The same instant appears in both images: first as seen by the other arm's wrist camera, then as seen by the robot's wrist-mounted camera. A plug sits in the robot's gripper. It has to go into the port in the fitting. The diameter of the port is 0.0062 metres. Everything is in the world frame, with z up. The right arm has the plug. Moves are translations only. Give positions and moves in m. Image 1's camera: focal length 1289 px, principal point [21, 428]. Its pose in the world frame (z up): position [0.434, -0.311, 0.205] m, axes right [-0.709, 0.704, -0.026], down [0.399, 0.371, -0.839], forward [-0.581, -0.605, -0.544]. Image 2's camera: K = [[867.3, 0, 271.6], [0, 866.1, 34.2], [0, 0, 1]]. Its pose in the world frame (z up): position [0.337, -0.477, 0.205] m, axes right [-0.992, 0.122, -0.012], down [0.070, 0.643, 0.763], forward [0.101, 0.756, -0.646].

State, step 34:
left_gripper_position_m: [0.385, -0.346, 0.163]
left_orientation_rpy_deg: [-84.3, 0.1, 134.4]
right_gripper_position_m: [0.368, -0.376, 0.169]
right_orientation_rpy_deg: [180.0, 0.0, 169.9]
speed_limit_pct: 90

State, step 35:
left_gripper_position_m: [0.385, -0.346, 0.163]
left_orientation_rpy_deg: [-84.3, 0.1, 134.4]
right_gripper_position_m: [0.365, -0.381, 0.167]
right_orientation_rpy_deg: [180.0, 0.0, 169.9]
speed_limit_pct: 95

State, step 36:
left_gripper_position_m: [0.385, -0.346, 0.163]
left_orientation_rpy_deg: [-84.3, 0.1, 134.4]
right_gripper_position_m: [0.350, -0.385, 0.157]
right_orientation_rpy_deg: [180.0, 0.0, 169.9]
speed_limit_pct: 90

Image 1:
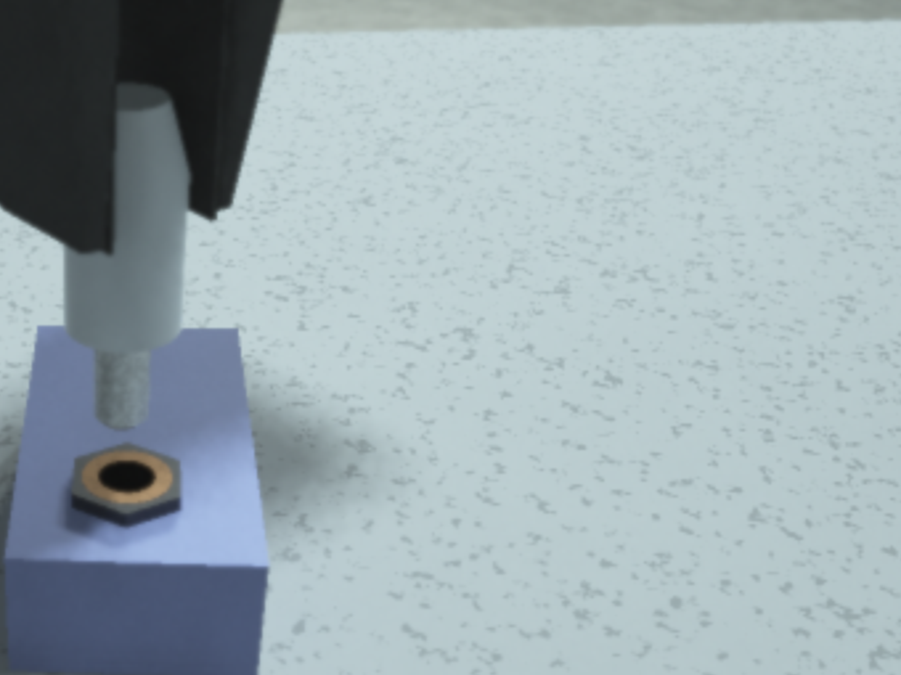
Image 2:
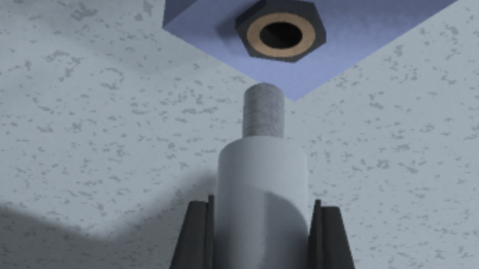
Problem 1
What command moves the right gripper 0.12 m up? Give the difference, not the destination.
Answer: [0.000, 0.000, 0.120]
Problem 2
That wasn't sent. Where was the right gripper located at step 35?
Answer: [0.365, -0.381, 0.167]
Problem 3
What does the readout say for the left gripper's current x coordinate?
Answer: 0.385 m
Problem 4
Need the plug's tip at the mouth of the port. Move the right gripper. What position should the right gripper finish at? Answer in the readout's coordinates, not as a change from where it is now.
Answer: [0.348, -0.386, 0.148]
